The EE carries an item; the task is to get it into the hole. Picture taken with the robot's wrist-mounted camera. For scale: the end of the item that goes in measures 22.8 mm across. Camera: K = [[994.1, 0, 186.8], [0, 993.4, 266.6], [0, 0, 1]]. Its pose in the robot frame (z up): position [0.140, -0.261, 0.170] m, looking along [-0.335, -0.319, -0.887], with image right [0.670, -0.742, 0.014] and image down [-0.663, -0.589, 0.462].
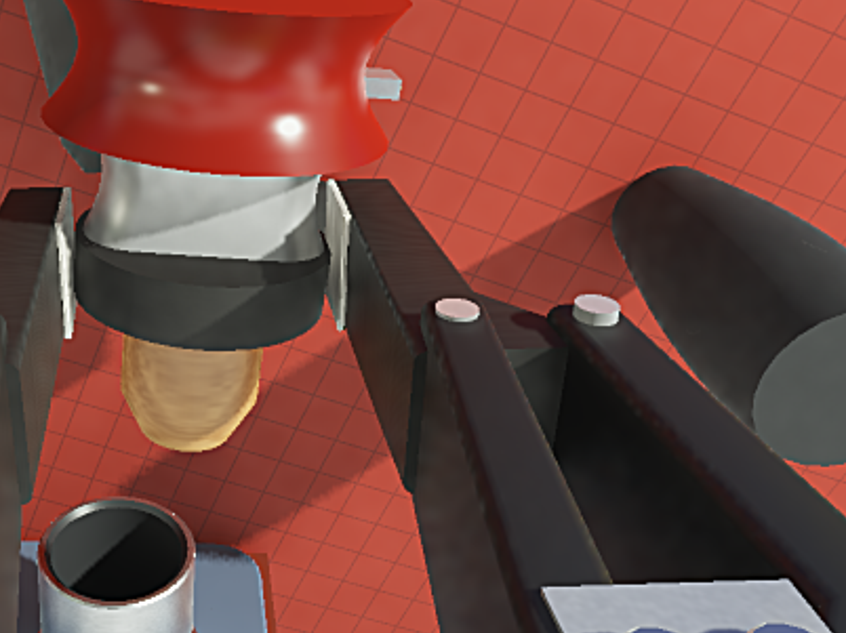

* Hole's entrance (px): [116, 547]
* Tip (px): [185, 425]
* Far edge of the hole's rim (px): [119, 503]
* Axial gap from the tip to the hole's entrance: 24.2 mm
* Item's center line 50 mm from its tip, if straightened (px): [194, 147]
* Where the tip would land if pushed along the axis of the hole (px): [181, 534]
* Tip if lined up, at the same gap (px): [116, 437]
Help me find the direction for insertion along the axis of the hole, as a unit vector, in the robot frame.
[-0.76, -0.65, 0.00]
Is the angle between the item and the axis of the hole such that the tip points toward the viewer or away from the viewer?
Toward
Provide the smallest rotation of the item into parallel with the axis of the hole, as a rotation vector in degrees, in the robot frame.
[3, -3, 3]
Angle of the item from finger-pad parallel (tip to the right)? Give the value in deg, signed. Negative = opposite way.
-6
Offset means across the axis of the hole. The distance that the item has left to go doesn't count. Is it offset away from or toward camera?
Away
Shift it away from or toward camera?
Toward
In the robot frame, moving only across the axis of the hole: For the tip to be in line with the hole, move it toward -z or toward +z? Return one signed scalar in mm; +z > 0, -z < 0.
3.6
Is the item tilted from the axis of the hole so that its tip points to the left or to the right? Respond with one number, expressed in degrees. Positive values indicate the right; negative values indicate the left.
-3
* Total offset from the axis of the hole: 12.0 mm
